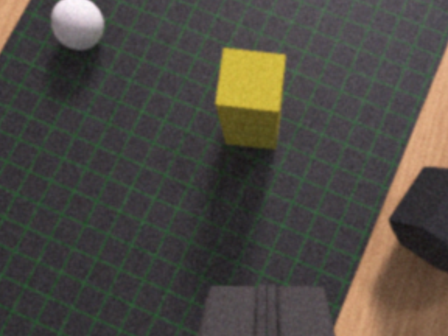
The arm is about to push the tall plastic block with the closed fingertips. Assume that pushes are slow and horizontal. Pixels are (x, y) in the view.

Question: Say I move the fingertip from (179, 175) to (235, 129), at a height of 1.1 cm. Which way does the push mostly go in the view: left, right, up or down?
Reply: right

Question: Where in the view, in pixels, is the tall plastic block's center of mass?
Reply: (252, 103)

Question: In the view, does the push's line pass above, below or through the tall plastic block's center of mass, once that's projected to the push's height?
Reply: Through it

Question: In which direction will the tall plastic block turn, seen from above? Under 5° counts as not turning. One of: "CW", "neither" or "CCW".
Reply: neither
